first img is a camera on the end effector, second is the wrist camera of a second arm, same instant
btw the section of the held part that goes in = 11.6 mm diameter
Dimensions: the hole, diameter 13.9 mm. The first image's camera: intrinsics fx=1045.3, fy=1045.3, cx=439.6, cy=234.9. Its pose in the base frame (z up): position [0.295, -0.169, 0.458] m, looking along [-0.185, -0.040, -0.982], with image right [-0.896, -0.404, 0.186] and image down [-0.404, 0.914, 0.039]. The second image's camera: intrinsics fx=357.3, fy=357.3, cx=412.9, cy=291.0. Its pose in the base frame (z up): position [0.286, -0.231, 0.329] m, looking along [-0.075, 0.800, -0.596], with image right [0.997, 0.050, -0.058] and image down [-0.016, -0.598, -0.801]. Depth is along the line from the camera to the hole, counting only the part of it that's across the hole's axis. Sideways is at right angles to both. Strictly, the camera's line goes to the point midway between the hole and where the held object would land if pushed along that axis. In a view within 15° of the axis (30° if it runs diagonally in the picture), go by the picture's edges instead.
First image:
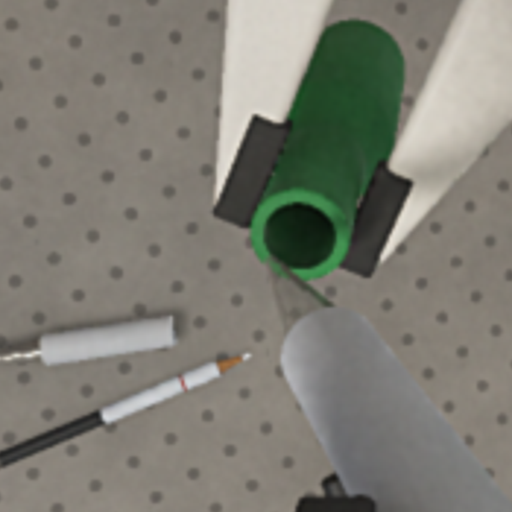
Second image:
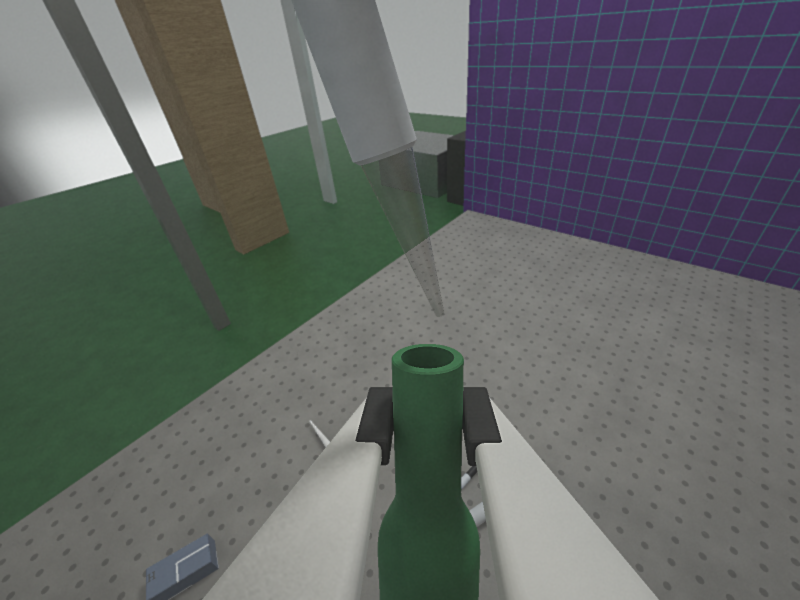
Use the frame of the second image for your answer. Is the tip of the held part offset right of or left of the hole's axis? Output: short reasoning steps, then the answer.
Leading end at [440, 314], hole at [427, 356]
Gap along the axis ≈ 11.0 mm
Pushed straight in, it lands at [440, 353]
Its miss has a component of 12.5 px right
Scale that way ≈ 3.79 px/mm
Offset = 12.5 / 3.79 = 3.3 mm
Answer: Right

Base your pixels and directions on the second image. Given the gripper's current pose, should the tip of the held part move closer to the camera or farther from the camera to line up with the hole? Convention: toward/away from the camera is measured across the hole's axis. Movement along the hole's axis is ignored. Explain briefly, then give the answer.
The second image: leading end at [440, 314], hole at [427, 356]
The first image: leading end at [270, 262], hole at [299, 236]
Let g be the gap along the axis, d the offset away from the second image's camera, and s the offset to the right in the second image
s ≈ 3.3 mm
In the second image it looks 10.8 mm out along the axis: 0.92 g + 0.4 d - 0.01 s = 10.8
In the first image it looks 6.0 mm out along the axis: 0.41 g + 0.91 d - 0.09 s = 6.0
Solving: g = 10.9 mm, d = 2.0 mm
Answer: Closer

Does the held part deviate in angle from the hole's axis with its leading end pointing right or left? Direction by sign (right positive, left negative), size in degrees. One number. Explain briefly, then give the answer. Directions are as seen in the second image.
Leading end at [440, 314]
50 mm back along its center line: [370, 109]
If it were straight, that would be at [440, 103]
The difference has a component of 66.8 px left
At about 4.66 px/mm, that's 66.8 / 4.66 = 14.3 mm
Its tail end leans asin(14.3 / 50) = 17° that way, so its leading end points right
Answer: 17

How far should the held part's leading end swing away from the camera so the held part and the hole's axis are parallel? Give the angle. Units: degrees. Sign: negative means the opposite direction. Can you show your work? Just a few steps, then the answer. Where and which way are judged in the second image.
If it were straight, the held part would be seen about 73° from end-on
It's seen about 60° from end-on
Its tail end leans 73 - 60 = 13° closer to the camera, so its leading end points farther from the camera
Answer: -13
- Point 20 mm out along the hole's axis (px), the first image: [284, 282]
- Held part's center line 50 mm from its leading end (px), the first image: [345, 376]
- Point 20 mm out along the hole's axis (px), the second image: [427, 281]
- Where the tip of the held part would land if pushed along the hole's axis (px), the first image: [279, 238]

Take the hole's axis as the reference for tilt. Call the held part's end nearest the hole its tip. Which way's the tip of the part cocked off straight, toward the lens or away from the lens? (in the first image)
Away
